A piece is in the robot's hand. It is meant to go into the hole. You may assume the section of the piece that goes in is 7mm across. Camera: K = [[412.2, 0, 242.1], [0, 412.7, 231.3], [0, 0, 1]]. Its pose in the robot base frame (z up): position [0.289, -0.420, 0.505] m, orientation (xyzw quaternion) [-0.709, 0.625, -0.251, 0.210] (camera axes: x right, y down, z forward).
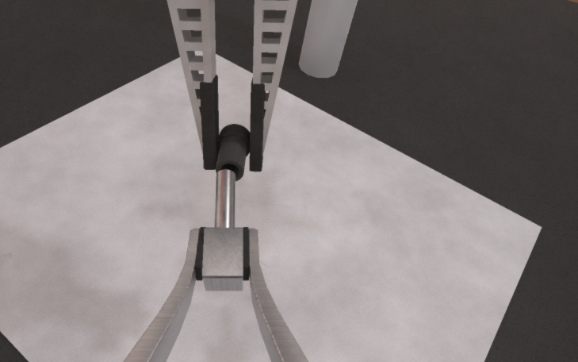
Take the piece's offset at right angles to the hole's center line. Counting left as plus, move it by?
-1.3 mm
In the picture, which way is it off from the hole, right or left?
left
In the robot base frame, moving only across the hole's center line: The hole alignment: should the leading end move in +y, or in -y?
-y
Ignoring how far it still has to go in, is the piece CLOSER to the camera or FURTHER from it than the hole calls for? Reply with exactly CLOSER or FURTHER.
CLOSER
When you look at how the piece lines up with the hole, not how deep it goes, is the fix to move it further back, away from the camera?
Yes
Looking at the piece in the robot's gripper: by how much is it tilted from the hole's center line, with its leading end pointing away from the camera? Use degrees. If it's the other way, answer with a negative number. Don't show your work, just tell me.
-15
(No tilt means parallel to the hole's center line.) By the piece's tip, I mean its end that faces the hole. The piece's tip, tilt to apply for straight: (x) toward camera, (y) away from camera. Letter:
y
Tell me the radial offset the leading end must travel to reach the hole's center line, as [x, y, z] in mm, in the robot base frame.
[-0.8, -0.8, -8.1]
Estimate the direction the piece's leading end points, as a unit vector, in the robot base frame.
[0.98, 0.11, 0.17]
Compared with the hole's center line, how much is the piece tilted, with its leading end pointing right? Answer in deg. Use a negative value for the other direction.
-7
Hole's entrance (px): [229, 171]
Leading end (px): [225, 173]
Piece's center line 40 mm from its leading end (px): [223, 276]
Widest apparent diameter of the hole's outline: 20 px
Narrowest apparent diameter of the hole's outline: 16 px
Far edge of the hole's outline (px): [228, 179]
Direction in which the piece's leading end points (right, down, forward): [0.00, -0.88, 0.47]
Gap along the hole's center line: 12.0 mm
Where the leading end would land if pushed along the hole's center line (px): [229, 154]
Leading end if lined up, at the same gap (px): [226, 191]
